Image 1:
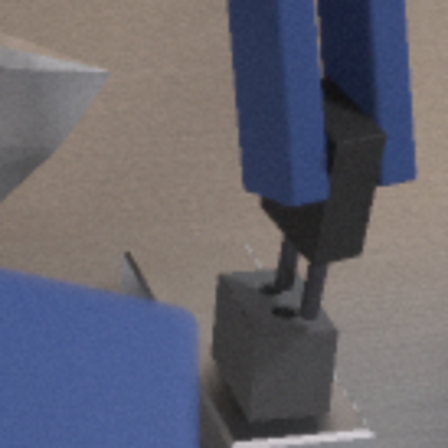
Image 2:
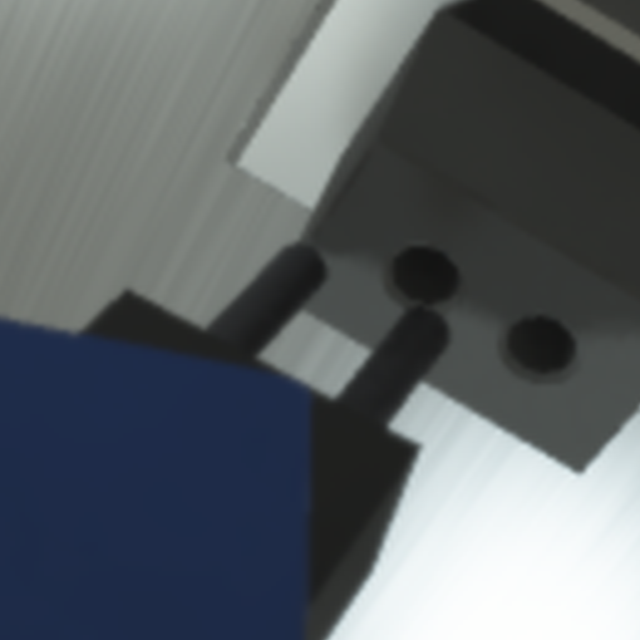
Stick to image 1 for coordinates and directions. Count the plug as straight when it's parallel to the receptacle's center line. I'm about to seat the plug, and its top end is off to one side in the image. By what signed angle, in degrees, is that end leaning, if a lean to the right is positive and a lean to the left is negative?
4.1°
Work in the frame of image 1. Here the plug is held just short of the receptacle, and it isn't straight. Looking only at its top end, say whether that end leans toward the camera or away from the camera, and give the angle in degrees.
Toward the camera, 10.0°
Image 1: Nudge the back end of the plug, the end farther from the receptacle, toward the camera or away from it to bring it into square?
Away from it
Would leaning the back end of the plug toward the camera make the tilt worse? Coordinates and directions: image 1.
Yes
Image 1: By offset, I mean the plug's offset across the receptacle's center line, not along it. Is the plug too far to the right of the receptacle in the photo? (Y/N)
Y
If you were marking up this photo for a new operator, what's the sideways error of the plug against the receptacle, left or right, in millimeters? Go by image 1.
Right, 3.2 mm
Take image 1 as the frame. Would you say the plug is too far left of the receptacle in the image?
No
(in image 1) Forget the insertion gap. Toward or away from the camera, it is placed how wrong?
Too much toward the camera
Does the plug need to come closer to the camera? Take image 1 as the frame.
No.
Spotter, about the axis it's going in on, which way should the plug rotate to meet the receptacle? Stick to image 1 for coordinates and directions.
Clockwise
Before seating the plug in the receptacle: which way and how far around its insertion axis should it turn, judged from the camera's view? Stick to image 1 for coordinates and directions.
clockwise 13.0°
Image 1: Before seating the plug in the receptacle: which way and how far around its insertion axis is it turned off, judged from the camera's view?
counterclockwise 13.0°
